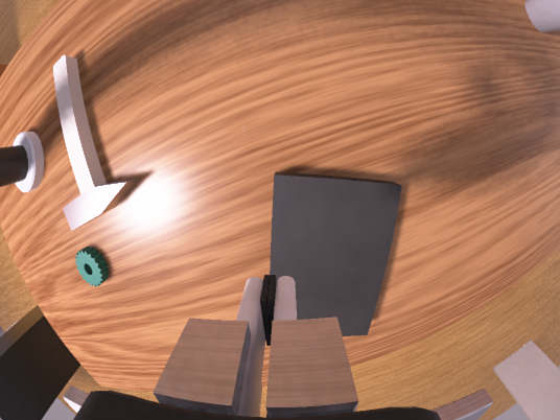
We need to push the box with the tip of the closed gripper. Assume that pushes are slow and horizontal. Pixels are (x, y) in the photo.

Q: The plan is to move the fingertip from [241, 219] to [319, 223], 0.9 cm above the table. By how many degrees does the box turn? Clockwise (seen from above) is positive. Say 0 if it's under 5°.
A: 21
